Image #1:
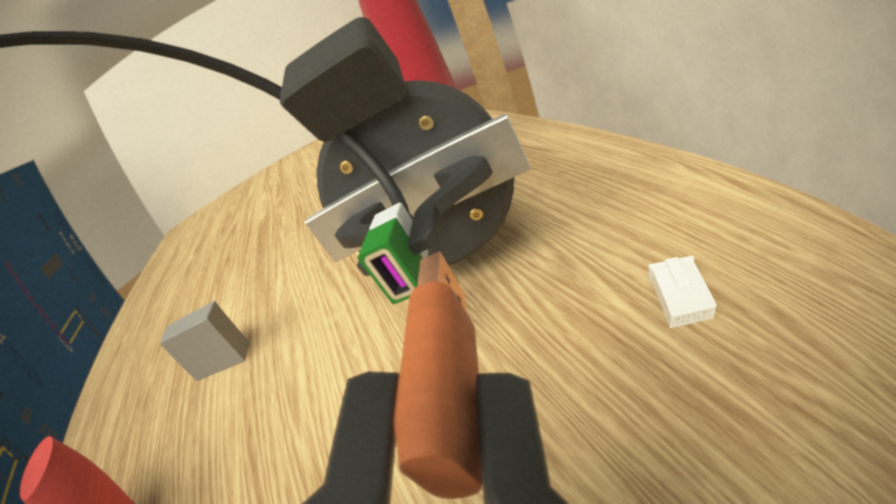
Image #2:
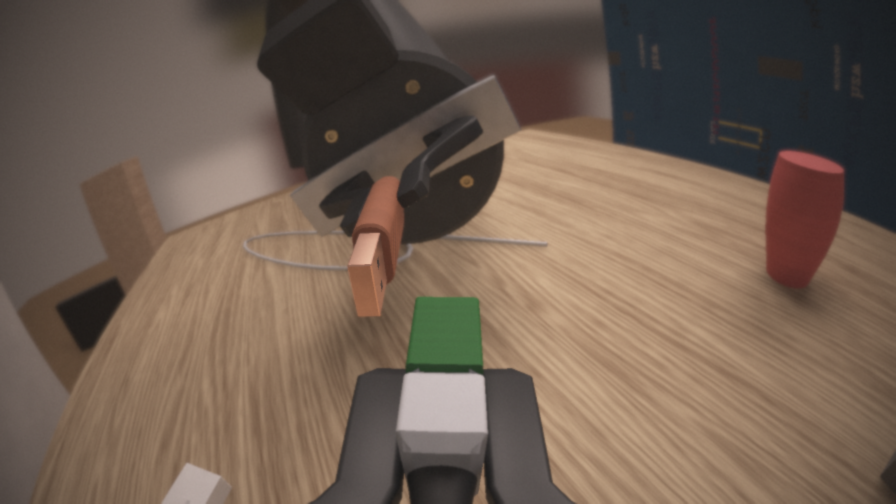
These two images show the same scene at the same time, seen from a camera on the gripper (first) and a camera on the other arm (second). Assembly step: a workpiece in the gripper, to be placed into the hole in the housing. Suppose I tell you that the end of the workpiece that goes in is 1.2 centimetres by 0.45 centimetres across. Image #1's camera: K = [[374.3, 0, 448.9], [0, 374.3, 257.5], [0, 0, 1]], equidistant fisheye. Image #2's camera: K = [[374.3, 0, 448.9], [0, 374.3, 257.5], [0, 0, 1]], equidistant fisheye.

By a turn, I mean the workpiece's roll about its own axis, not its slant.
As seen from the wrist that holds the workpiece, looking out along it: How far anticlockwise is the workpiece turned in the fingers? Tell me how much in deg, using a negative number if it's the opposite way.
26.8
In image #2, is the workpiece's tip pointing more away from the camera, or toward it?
Toward
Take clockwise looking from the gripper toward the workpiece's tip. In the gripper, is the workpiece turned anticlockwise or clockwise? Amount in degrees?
Anticlockwise, 26.8°
